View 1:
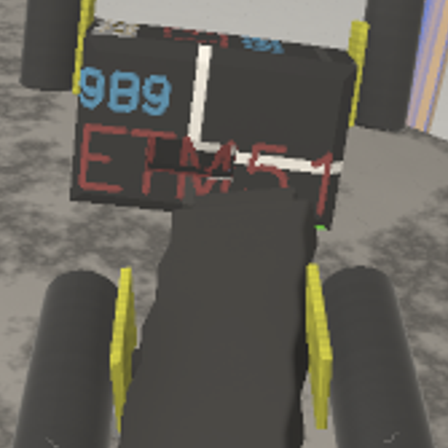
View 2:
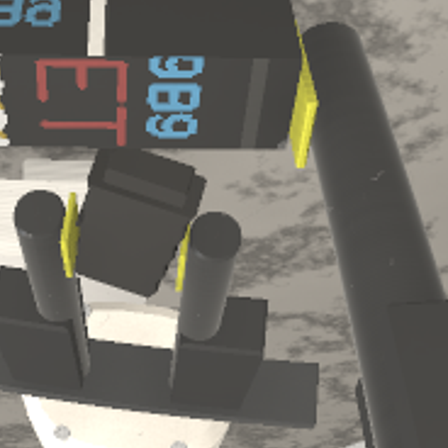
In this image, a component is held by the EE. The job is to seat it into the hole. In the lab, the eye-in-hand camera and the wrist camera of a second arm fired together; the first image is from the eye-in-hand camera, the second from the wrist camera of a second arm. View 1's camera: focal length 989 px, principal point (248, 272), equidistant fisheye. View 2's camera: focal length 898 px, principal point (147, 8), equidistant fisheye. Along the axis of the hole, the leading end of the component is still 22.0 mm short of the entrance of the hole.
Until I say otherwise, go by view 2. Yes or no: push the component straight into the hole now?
No. Tilt the component's tail end 6 deg to the right and 18 deg toward the viewer, pivoting on its tip. Roll it 16 deg clockwise, as seen from its tail end. Move the component 8.5 mm to the left. Then guide it straight in.

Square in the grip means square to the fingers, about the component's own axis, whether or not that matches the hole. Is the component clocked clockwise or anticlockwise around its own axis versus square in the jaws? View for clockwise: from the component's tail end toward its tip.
Anticlockwise
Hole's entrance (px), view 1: (191, 158)
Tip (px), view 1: (248, 205)
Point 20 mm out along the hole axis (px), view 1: (189, 195)
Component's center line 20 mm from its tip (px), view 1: (233, 296)
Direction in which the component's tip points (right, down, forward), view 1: [0.09, -0.62, 0.78]
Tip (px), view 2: (151, 167)
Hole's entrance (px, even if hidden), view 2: (99, 67)
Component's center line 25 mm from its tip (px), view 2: (134, 219)
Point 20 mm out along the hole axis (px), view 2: (100, 158)
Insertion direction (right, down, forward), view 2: [0.03, -0.78, -0.62]
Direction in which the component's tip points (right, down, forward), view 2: [0.13, -0.55, -0.82]
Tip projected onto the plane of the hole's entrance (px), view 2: (156, 69)
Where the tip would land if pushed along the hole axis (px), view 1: (243, 163)
